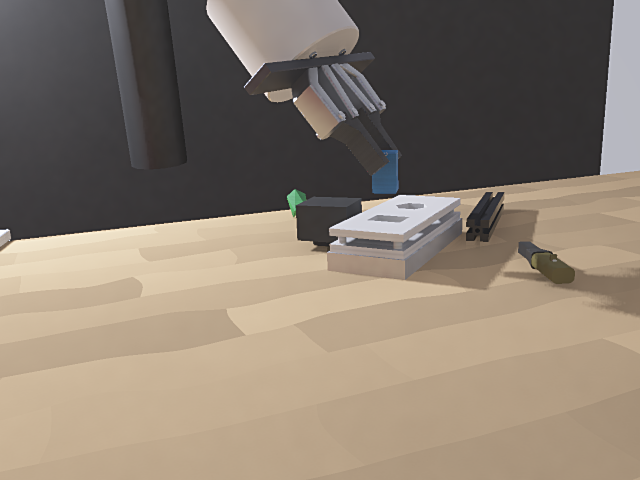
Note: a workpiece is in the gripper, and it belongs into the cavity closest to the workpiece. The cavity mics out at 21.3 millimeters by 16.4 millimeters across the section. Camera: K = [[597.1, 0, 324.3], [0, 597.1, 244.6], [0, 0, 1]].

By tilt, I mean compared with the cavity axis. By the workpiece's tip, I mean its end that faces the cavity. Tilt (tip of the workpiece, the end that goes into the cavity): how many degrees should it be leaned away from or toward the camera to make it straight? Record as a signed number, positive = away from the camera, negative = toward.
-5°
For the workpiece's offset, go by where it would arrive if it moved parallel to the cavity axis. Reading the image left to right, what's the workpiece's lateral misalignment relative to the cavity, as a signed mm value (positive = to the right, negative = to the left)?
-1.5 mm
